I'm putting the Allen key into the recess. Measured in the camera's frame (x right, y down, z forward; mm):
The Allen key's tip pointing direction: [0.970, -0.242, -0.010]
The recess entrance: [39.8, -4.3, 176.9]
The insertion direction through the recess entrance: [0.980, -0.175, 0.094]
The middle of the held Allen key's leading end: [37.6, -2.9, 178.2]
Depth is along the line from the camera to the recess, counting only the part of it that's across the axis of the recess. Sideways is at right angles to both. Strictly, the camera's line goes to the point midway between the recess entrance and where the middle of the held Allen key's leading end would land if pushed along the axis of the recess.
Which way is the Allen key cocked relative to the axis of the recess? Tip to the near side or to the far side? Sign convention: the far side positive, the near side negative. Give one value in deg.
-6

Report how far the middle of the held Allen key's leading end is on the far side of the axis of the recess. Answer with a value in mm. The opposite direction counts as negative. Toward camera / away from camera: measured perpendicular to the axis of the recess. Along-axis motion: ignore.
2

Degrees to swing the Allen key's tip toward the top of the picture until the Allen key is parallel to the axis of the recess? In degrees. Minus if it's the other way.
-4

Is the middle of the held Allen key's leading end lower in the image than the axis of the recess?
Yes
